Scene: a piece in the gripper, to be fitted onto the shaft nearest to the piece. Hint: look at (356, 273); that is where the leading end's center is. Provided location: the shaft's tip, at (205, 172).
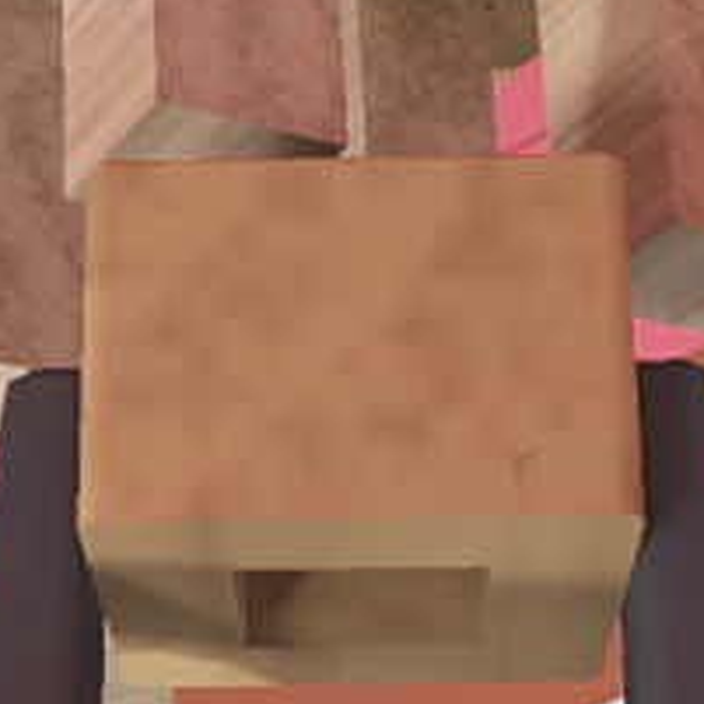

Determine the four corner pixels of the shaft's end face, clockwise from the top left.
(156, 101), (348, 146), (249, 236), (65, 197)
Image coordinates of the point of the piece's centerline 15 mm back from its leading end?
(361, 584)
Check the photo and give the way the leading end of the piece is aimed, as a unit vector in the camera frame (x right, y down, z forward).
[-0.01, -0.94, 0.34]
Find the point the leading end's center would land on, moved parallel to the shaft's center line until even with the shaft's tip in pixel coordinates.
(350, 164)
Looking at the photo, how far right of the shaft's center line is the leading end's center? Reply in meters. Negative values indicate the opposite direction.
0.0067
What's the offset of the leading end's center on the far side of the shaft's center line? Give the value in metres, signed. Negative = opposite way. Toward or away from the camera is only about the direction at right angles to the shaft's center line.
-0.0001
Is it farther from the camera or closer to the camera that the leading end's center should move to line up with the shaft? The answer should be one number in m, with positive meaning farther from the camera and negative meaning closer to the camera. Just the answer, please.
0.0001
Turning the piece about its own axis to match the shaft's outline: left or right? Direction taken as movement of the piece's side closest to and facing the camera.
right
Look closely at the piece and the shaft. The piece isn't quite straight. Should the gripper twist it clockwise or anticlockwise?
clockwise
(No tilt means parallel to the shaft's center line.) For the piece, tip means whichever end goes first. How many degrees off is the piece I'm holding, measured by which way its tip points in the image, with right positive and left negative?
2°
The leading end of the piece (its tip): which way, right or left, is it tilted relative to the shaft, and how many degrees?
Right, 2°
